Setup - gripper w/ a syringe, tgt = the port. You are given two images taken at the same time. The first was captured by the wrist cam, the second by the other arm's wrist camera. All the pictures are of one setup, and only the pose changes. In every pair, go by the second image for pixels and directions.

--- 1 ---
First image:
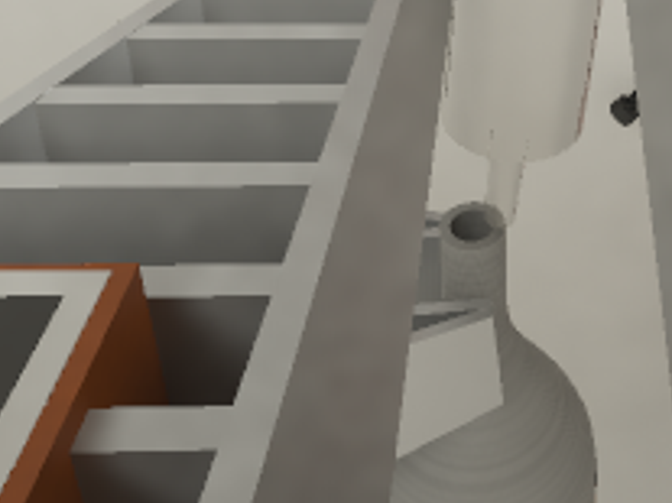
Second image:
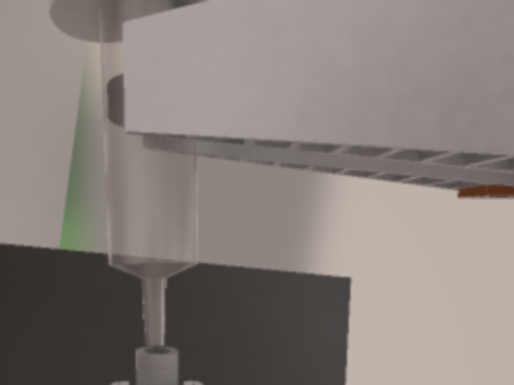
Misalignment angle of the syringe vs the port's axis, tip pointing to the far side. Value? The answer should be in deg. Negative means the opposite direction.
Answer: -6.3
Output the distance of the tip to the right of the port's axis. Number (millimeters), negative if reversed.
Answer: -0.5
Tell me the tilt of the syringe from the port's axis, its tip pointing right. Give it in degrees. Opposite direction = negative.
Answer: 0.9

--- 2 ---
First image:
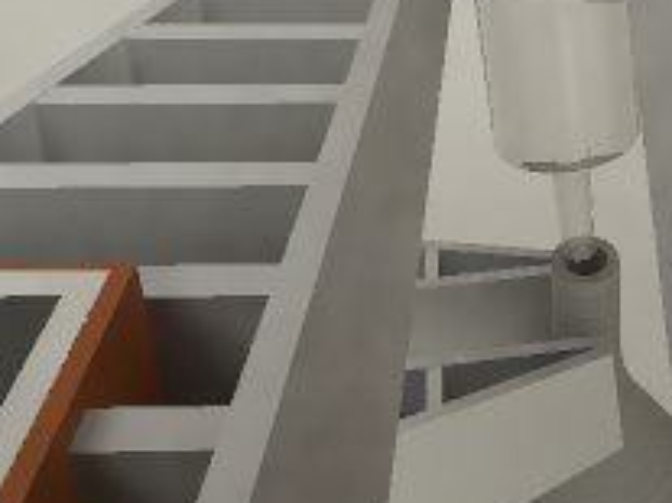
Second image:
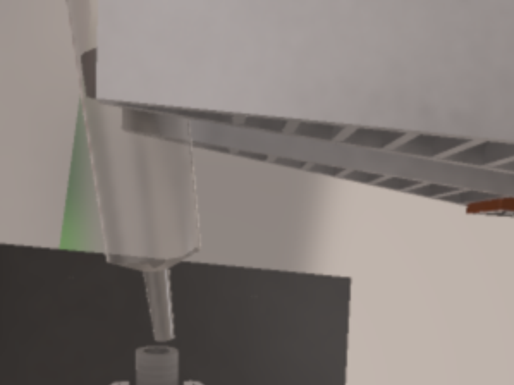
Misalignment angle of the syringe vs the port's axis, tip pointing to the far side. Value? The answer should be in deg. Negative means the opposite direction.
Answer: 3.4
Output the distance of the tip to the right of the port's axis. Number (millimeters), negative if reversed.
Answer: 1.7
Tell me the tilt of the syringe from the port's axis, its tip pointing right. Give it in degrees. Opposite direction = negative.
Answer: 7.0

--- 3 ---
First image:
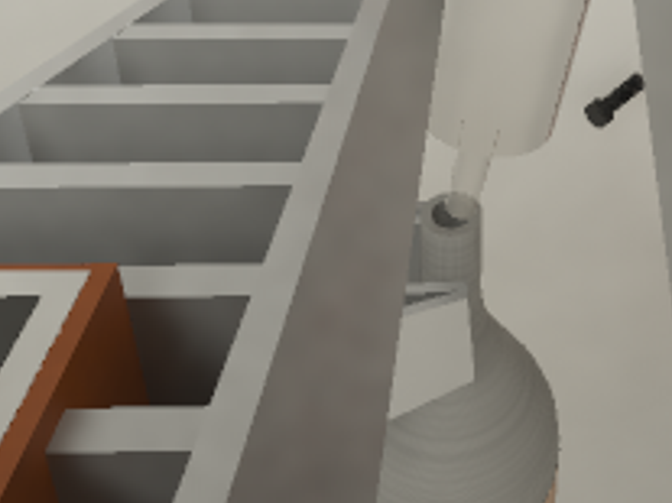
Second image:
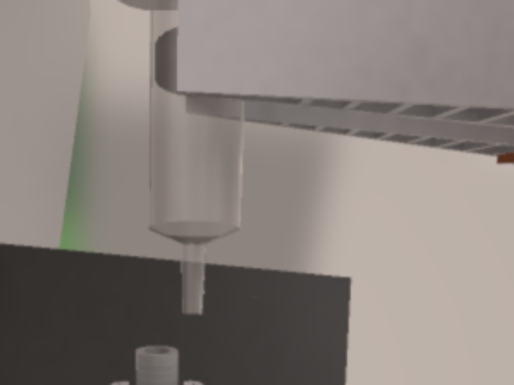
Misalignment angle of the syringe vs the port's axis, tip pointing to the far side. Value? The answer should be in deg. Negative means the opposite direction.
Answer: -10.3
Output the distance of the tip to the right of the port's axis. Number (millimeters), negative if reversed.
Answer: 8.0
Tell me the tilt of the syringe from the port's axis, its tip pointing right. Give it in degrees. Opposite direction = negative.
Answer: -0.5
